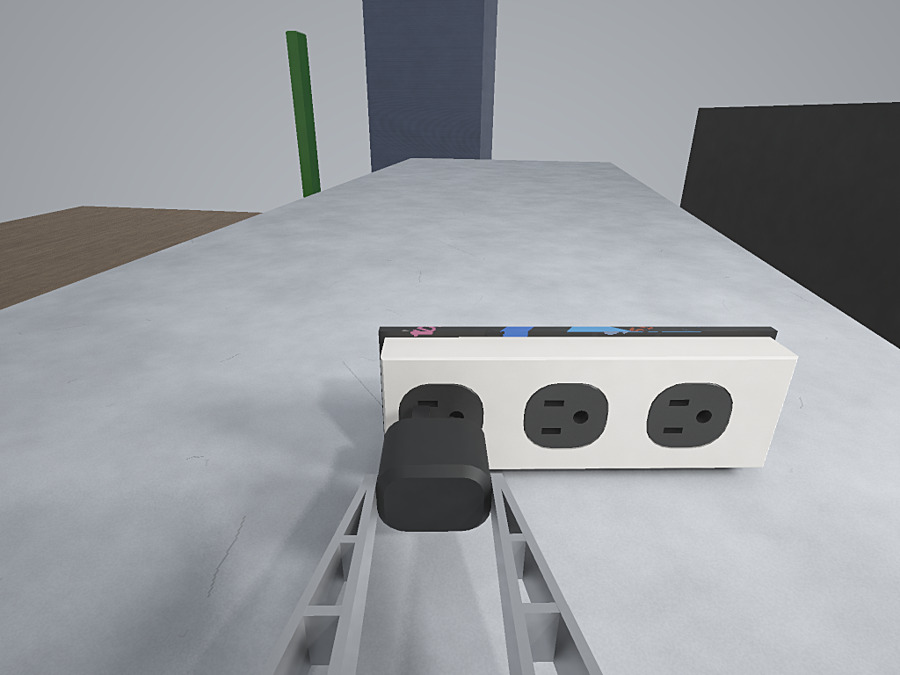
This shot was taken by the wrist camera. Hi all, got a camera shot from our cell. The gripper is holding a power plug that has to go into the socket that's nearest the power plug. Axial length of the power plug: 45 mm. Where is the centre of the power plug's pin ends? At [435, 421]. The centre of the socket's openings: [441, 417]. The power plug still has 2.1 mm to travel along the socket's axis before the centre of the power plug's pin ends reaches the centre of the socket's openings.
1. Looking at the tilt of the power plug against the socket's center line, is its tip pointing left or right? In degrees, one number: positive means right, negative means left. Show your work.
Tip at [435, 421]
30 mm back along its center line: [434, 472]
If it were straight, that would be at [434, 472]
The difference has a component of 0.0 px right
At about 3.05 px/mm, that's 0.0 / 3.05 = 0.0 mm
Its tail end leans asin(0.0 / 30) = 0° that way
=> 0
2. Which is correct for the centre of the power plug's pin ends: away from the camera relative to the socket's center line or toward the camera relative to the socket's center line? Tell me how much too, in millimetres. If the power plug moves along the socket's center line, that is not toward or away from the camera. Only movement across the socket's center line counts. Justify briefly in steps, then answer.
Tip at [435, 421], socket at [441, 417]
Gap along the axis ≈ 2.1 mm
Pushed straight in, it lands at [435, 418]
Its miss has a component of 0.1 px away from the camera
Scale that way ≈ 2.2 px/mm
Offset = 0.1 / 2.2 = 0.0 mm
=> 0.0 mm
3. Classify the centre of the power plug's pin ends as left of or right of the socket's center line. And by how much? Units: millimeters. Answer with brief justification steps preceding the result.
Tip at [435, 421], socket at [441, 417]
Gap along the axis ≈ 2.1 mm
Pushed straight in, it lands at [435, 418]
Its miss has a component of 6.0 px left
Scale that way ≈ 2.59 px/mm
Offset = 6.0 / 2.59 = 2.3 mm
=> left, 2.3 mm
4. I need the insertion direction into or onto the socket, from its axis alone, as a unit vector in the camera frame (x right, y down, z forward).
[-0.02, -0.41, 0.91]
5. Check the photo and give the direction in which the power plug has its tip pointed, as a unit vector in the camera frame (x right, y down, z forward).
[-0.02, -0.41, 0.91]
